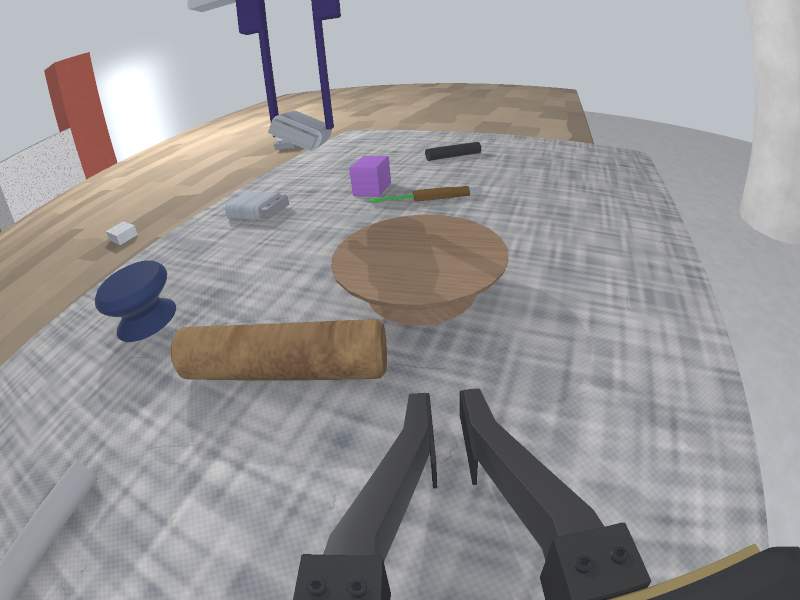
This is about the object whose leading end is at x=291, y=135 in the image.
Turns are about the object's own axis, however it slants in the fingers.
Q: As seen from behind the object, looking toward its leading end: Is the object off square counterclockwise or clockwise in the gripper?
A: counterclockwise

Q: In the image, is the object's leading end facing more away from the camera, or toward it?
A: toward
